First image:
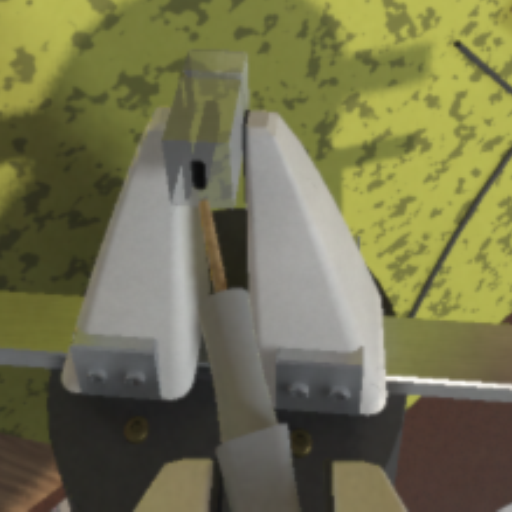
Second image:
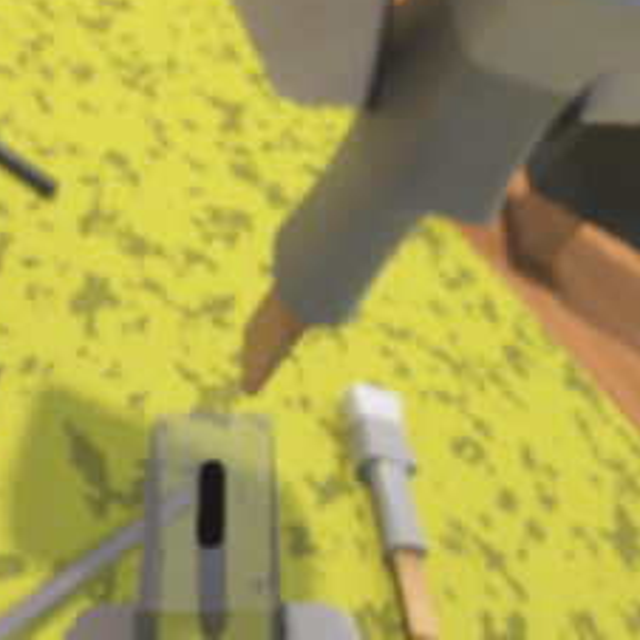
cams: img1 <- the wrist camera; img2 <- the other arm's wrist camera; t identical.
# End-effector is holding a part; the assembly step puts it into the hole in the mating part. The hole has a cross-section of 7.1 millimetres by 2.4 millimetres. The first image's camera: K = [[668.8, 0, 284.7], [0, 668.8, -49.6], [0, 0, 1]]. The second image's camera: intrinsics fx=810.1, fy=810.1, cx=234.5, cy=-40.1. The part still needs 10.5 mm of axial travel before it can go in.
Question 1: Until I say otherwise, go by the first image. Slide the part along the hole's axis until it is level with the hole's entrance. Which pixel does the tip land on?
[216, 154]
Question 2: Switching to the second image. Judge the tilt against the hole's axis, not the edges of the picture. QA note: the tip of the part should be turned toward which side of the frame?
Right
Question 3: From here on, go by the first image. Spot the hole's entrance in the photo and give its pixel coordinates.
[198, 175]
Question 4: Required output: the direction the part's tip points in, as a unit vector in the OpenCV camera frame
[-0.27, -0.62, 0.74]
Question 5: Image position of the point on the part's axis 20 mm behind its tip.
[234, 360]
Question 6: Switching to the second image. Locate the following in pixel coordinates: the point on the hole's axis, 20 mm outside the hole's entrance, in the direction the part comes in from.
[207, 333]
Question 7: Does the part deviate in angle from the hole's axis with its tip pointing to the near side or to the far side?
far side
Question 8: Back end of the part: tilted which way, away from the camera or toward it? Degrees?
Toward the camera, 10°
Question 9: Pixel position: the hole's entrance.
[211, 501]
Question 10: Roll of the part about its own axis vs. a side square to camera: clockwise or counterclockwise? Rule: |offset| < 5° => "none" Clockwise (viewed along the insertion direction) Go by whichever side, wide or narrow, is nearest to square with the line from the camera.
counterclockwise
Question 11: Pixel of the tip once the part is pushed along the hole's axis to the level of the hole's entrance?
[249, 441]
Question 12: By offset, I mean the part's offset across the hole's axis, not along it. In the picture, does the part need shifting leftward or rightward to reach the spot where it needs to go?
It needs shifting leftward.
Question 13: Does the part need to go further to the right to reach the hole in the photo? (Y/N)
N
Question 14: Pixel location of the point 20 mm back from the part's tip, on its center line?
[353, 216]
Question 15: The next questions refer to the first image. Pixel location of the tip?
[204, 211]
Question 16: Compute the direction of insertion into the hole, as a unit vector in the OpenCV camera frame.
[0.07, -0.51, 0.86]
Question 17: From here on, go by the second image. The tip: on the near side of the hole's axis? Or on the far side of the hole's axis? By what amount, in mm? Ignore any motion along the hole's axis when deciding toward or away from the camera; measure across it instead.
5 mm to the far side
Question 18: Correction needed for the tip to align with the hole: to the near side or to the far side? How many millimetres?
5 mm to the near side
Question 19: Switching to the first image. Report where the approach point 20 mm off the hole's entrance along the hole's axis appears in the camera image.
[171, 293]
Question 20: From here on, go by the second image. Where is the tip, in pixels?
[250, 359]
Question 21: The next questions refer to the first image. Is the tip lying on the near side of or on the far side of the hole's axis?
near side
